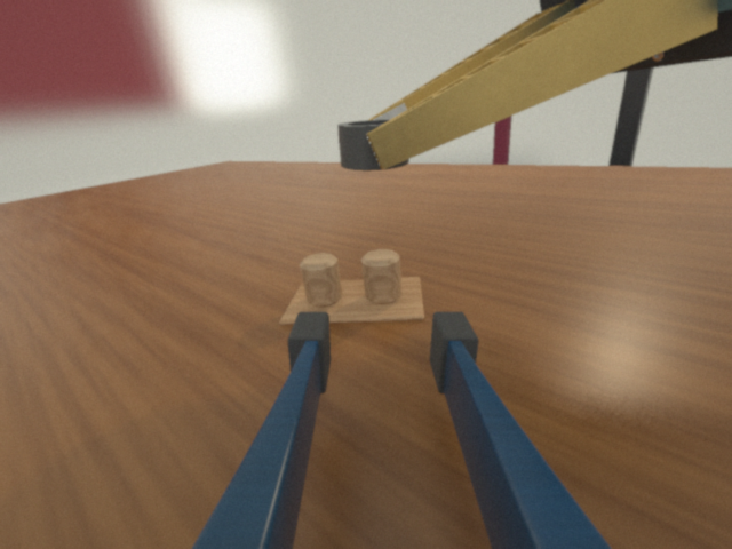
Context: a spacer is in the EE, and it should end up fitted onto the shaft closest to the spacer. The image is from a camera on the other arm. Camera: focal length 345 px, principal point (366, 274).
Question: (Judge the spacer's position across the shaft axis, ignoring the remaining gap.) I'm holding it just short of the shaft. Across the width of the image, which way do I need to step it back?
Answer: To the left.
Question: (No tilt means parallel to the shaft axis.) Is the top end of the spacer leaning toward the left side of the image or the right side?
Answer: Right side
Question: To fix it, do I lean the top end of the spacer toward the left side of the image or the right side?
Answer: Left side
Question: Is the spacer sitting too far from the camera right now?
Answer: No
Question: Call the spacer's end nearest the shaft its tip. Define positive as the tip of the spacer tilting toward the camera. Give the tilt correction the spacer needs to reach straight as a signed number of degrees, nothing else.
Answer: 2
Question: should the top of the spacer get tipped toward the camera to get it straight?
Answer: no
